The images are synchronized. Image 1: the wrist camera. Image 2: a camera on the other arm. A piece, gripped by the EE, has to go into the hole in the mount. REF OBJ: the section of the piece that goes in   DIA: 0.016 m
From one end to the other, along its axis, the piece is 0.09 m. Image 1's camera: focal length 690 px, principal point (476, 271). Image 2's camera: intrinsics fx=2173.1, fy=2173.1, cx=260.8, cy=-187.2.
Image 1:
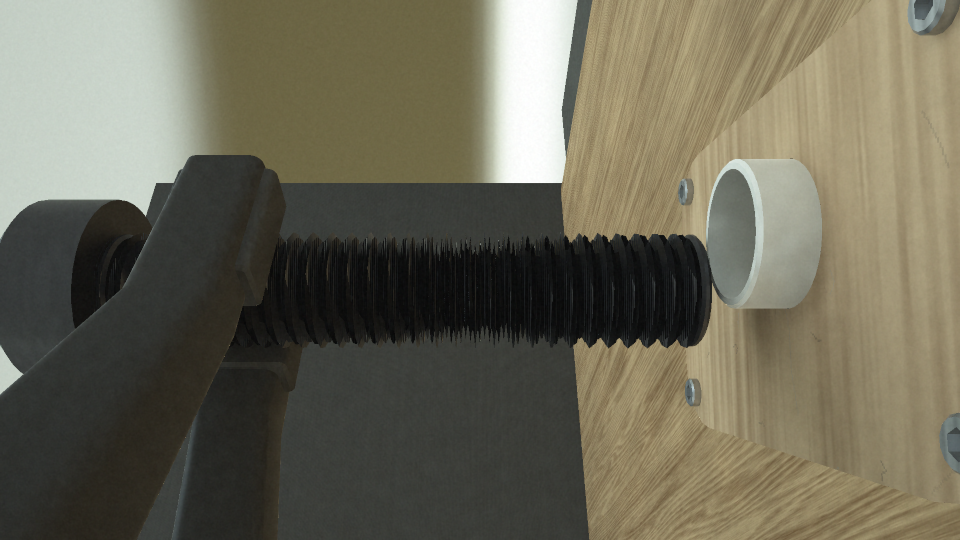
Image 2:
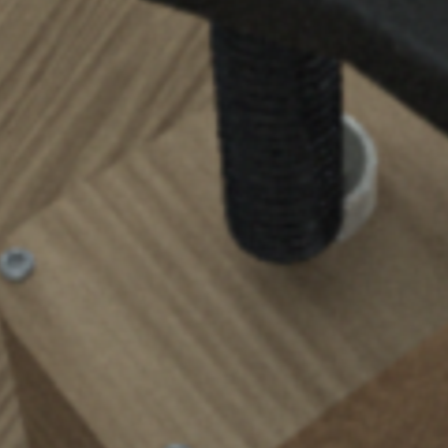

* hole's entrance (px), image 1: (729, 234)
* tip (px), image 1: (694, 290)
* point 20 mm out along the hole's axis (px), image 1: (571, 234)
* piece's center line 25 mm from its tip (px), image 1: (512, 290)
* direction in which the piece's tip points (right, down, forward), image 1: [1.00, 0.00, 0.00]
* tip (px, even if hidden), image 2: (284, 215)
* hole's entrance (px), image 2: (305, 159)
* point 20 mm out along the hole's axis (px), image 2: (302, 66)
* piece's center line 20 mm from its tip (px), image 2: (280, 122)
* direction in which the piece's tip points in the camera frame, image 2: [0.04, 0.70, 0.71]
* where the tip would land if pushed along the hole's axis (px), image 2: (285, 224)
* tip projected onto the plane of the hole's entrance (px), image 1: (709, 290)

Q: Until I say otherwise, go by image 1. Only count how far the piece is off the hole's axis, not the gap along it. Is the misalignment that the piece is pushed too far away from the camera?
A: Yes

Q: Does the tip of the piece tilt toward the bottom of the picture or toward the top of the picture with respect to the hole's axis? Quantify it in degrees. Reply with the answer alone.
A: 0.0°
